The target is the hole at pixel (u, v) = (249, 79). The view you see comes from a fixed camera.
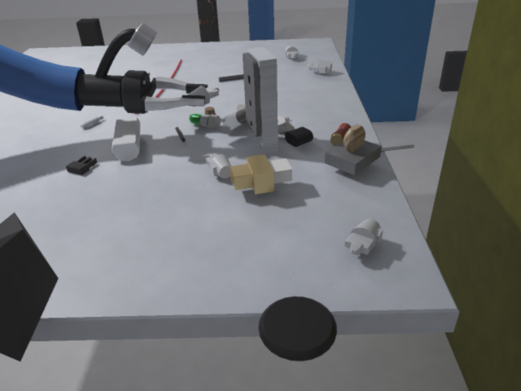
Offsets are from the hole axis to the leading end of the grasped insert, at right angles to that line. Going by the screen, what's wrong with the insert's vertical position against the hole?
It's low

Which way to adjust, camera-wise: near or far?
Near.

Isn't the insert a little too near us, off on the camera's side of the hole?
No

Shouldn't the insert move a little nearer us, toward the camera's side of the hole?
Yes

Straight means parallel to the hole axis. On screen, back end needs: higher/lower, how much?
Higher, 12.1°
